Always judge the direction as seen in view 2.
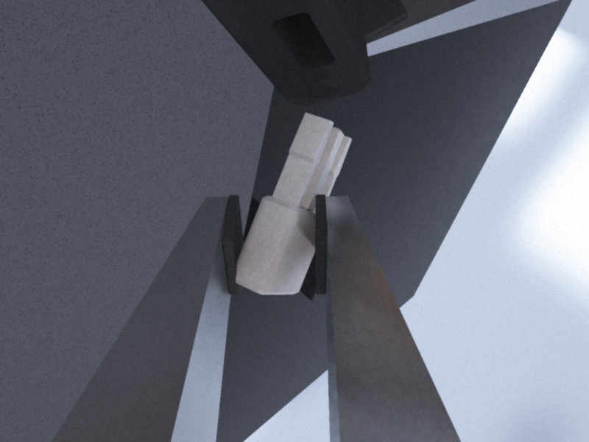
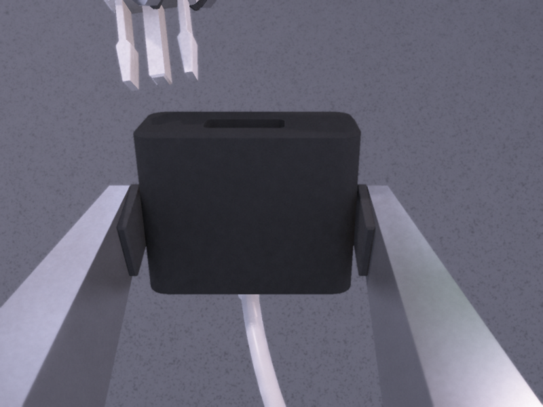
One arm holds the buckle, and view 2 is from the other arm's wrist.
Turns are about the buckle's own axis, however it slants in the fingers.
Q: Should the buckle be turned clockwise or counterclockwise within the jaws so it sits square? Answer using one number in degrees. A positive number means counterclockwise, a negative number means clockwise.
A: 21.8
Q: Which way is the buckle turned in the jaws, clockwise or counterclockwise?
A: clockwise
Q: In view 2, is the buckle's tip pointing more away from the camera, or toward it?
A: toward
